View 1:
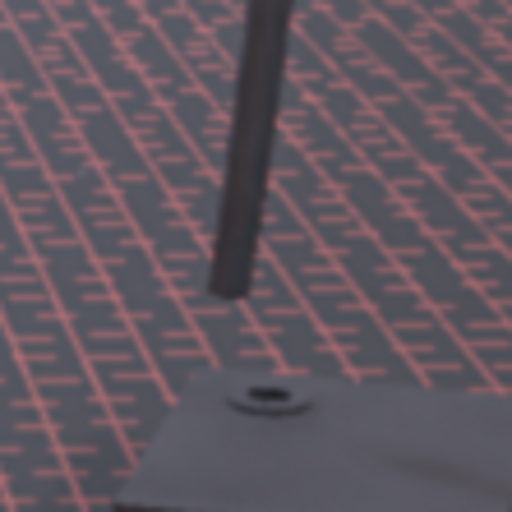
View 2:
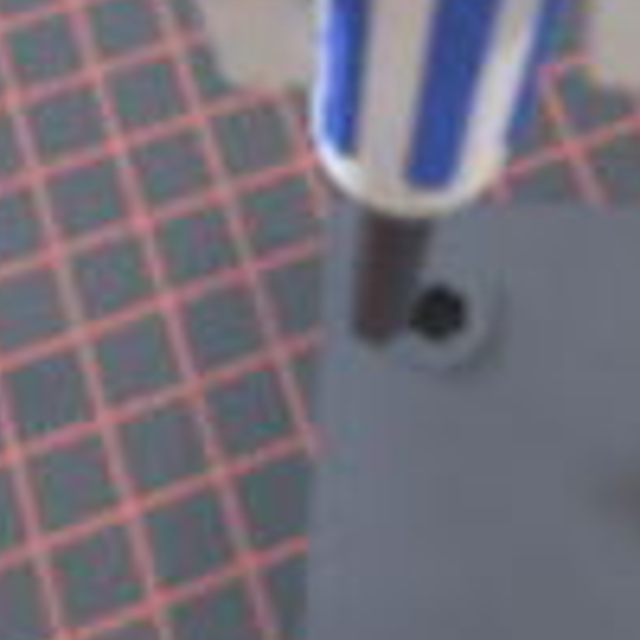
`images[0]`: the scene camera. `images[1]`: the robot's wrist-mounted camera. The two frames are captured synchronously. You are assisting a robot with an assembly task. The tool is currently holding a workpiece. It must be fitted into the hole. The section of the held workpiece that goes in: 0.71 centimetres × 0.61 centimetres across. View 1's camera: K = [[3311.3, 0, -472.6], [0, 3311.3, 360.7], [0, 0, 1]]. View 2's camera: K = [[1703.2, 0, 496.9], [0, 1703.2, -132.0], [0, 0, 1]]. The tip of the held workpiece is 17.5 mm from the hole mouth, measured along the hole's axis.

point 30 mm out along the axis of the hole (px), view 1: (277, 210)
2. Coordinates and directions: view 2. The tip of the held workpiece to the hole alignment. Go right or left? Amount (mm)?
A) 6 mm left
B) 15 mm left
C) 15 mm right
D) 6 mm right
D
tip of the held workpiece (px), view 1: (229, 294)
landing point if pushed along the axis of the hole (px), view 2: (385, 355)
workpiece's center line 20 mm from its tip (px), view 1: (246, 169)
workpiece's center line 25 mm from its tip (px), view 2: (392, 241)
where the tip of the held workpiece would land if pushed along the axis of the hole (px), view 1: (224, 401)
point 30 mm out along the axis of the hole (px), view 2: (434, 236)
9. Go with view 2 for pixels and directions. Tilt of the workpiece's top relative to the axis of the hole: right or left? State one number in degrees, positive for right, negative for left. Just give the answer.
+5
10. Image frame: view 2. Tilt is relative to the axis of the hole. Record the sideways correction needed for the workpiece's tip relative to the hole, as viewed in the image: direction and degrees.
Right, 5°
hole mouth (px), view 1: (268, 394)
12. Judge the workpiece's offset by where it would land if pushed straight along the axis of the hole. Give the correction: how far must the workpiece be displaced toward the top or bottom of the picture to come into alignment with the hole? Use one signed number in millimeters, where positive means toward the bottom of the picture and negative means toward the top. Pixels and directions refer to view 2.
-5 mm
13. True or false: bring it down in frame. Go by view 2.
False
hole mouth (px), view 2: (437, 313)
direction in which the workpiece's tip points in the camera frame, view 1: [-0.06, 0.94, 0.34]
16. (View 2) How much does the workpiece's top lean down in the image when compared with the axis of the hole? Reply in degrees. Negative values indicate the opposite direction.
-2
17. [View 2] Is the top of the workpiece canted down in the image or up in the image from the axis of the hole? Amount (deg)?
2° up
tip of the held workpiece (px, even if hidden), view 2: (379, 317)
